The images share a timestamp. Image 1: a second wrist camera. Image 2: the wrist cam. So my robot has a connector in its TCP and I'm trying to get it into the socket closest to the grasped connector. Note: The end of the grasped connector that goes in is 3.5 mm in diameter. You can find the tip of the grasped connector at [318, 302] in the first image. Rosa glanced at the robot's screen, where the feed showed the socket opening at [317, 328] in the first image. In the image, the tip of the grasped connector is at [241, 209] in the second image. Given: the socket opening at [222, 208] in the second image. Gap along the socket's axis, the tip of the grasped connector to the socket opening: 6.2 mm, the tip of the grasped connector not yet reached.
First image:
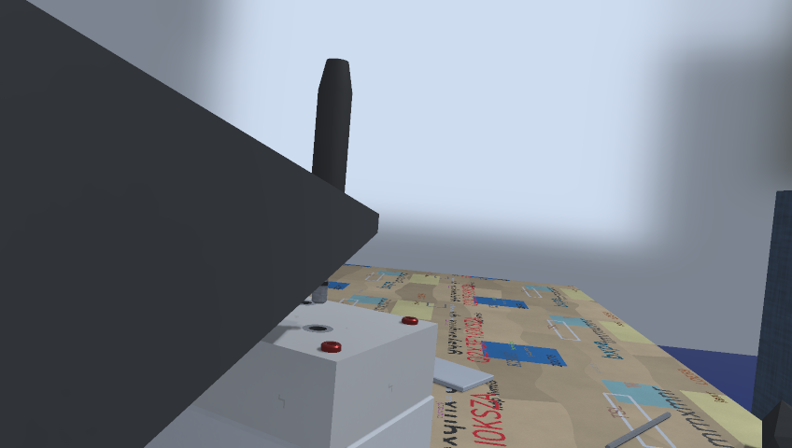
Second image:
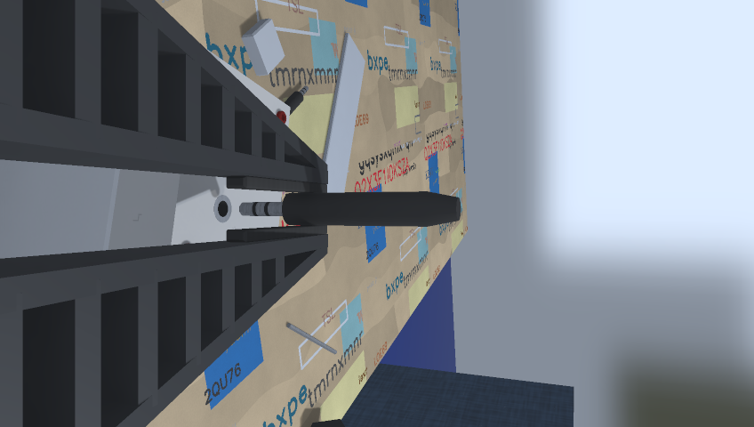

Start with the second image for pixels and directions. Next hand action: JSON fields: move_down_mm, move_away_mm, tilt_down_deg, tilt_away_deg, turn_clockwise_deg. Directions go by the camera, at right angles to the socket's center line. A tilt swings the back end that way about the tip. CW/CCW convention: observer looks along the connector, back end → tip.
{"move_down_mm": 0.0, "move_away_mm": 0.5, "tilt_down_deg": 0, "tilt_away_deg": -1, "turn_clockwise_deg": 0}
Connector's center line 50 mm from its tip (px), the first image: [335, 86]
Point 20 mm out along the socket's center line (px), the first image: [324, 243]
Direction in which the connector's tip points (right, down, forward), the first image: [-0.08, 1.00, 0.03]
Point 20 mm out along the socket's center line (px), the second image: [290, 209]
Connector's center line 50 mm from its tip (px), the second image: [432, 209]
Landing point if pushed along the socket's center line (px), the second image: [221, 208]
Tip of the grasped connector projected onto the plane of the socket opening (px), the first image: [316, 328]

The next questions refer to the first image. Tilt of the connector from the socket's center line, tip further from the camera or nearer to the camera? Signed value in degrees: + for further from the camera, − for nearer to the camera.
-1
